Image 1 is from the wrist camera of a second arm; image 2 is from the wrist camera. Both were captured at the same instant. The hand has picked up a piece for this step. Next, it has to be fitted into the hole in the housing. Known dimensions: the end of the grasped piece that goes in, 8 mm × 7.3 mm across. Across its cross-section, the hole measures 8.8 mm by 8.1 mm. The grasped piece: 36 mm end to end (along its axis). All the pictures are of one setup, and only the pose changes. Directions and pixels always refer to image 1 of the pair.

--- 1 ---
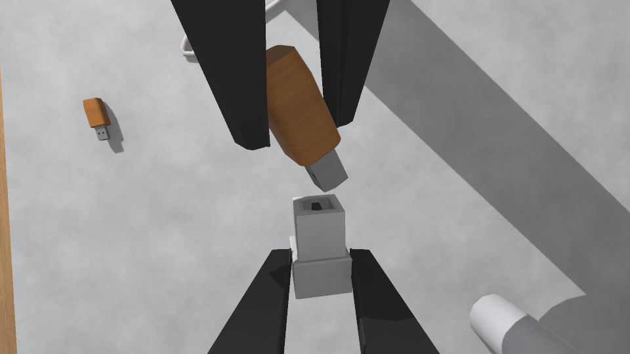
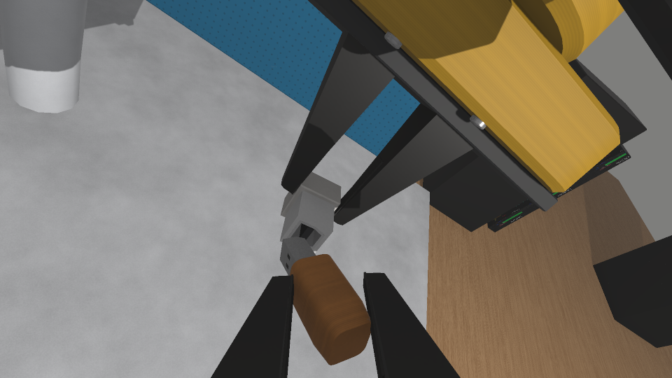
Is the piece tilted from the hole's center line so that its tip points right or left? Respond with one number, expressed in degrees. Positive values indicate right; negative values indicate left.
21
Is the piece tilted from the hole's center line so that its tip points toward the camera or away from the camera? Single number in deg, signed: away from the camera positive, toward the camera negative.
22
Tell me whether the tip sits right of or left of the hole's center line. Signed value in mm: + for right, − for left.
3.8
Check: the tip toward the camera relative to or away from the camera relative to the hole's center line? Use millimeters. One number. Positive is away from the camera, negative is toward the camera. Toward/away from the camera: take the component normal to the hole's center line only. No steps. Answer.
1.0
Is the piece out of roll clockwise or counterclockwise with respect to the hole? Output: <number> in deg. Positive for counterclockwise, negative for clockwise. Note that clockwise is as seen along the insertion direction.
18

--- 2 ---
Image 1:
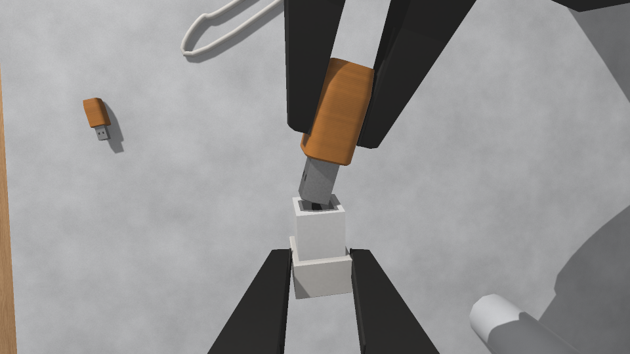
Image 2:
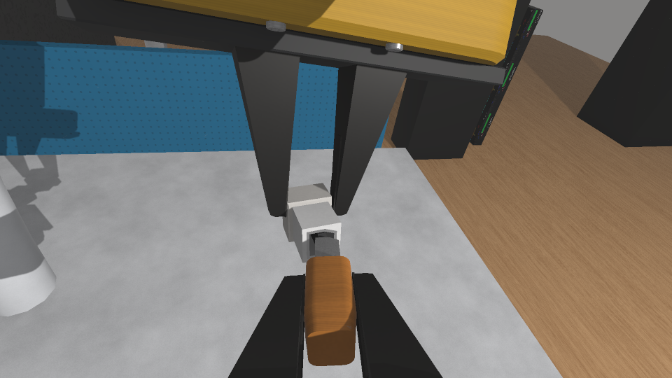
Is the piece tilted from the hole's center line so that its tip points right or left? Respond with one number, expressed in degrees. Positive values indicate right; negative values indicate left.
-17
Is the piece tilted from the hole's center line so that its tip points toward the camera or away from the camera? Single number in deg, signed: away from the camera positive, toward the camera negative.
-2
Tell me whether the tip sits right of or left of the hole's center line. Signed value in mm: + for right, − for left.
-1.3
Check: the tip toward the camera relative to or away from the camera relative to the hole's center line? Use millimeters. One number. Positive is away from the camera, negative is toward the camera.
0.3
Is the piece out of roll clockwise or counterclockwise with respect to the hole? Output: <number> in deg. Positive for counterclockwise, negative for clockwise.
2

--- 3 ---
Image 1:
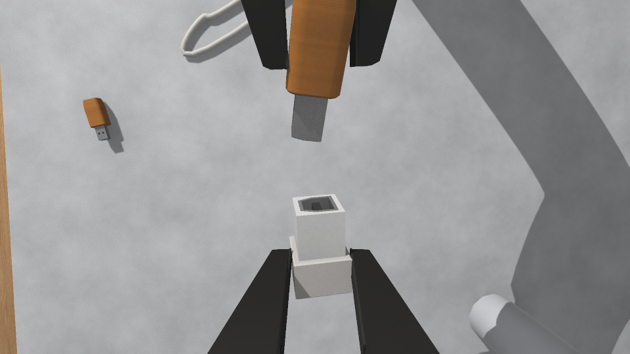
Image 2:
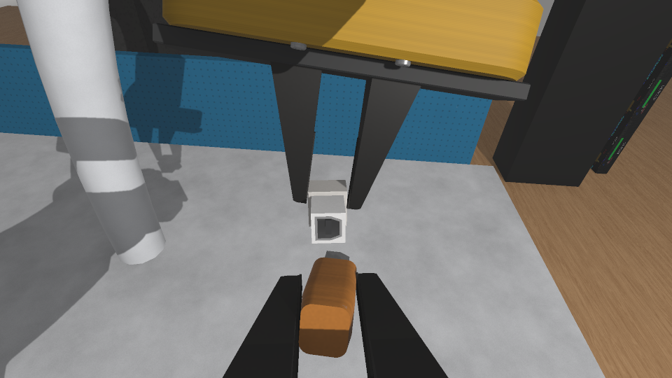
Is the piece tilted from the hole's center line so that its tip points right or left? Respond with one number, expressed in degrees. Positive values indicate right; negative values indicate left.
-9
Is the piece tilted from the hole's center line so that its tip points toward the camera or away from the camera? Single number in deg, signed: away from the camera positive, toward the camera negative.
16
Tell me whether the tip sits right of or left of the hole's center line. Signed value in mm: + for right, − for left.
-2.3
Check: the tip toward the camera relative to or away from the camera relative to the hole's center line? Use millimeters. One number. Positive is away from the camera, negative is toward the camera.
-0.4
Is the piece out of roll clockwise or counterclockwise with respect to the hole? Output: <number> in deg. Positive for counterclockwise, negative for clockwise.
-4
